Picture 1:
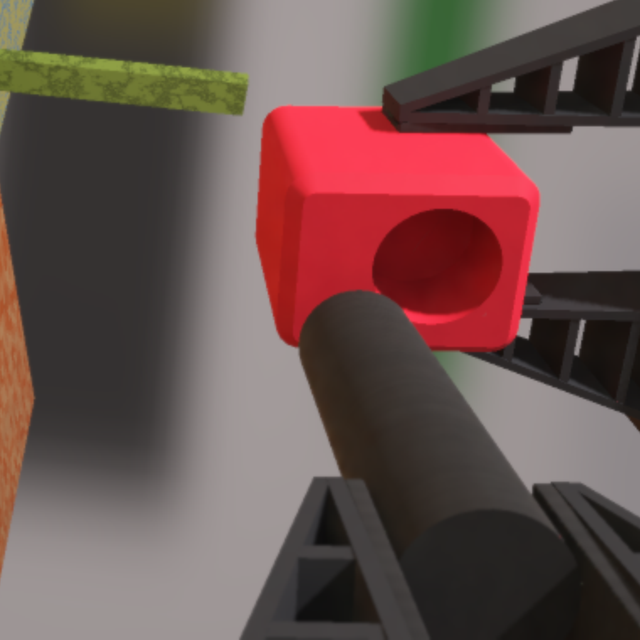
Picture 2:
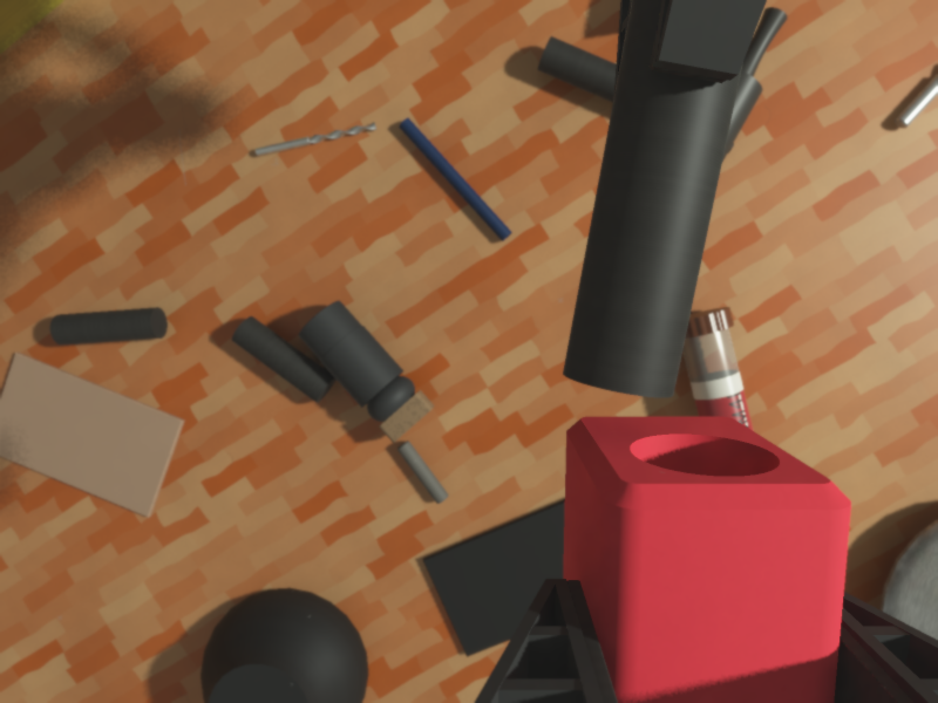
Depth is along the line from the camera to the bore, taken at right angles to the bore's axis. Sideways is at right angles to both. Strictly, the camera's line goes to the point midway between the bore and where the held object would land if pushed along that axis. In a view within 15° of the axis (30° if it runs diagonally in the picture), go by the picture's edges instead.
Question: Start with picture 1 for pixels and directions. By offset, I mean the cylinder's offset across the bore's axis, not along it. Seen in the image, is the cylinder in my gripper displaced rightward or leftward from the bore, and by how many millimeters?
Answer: Leftward, 15.1 mm
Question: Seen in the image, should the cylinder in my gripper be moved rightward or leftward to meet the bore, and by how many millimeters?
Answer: Rightward, 15.1 mm
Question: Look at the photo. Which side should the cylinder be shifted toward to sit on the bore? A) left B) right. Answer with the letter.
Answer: B
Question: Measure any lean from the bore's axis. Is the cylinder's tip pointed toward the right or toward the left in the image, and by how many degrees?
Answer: Toward the left, 4°
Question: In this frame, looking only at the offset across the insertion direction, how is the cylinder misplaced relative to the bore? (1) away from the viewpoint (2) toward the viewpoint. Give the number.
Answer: 1
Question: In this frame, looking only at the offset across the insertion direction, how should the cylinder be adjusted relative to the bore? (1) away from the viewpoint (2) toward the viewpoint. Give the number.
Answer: 2
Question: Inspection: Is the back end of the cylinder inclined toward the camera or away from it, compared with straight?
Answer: The back end is inclined 9° toward the camera.
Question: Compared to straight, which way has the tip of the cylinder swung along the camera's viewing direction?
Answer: Away from the camera
